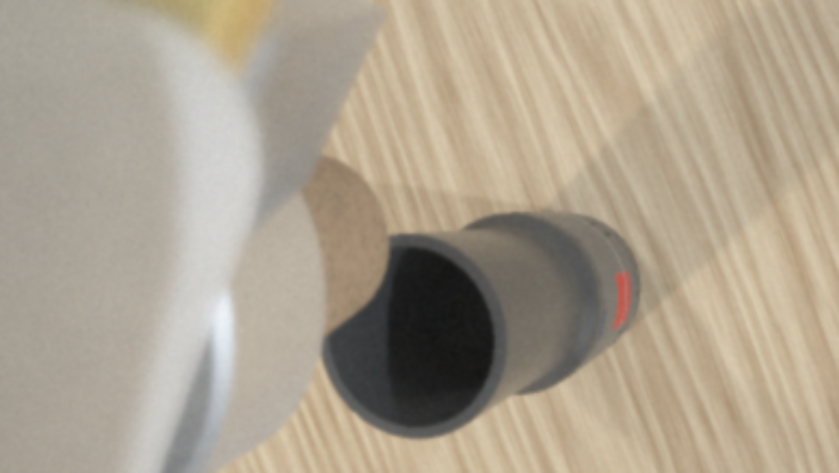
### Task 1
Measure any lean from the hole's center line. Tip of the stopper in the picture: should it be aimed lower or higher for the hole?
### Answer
lower
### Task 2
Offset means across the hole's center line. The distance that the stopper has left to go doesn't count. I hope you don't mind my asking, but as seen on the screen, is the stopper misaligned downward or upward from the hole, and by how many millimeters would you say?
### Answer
Upward, 16.6 mm
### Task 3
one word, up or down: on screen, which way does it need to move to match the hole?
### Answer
down
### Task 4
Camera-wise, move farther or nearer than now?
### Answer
Nearer
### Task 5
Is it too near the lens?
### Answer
No
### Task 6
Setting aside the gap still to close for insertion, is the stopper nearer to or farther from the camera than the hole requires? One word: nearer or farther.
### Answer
farther
